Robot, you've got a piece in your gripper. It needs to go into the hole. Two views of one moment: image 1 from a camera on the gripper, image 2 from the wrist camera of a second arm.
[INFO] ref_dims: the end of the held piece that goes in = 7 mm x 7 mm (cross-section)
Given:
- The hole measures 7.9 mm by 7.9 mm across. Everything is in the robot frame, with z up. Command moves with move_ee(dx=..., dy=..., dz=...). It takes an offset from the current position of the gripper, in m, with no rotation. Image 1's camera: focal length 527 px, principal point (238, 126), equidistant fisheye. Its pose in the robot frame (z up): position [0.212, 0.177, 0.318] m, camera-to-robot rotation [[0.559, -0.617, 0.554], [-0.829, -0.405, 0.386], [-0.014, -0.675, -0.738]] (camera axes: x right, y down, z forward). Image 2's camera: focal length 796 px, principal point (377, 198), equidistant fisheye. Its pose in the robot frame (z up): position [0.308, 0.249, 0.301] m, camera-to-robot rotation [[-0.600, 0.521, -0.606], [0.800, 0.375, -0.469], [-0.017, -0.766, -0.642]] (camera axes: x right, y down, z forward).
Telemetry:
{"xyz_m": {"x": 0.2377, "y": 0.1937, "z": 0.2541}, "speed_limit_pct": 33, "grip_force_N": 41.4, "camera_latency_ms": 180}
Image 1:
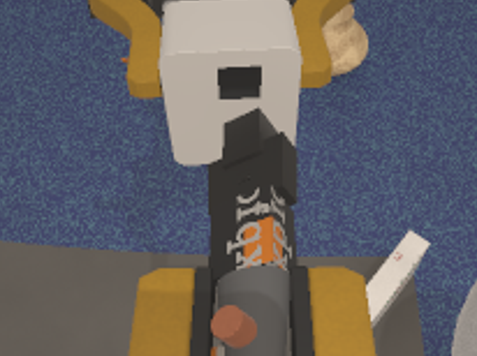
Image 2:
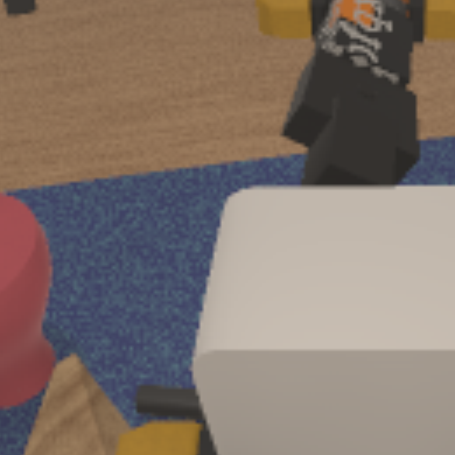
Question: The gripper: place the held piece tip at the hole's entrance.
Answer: move_ee(dx=0.0068, dy=0.0071, dz=0.0016)
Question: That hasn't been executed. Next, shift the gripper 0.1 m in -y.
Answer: move_ee(dx=0.0000, dy=-0.1000, dz=0.0000)
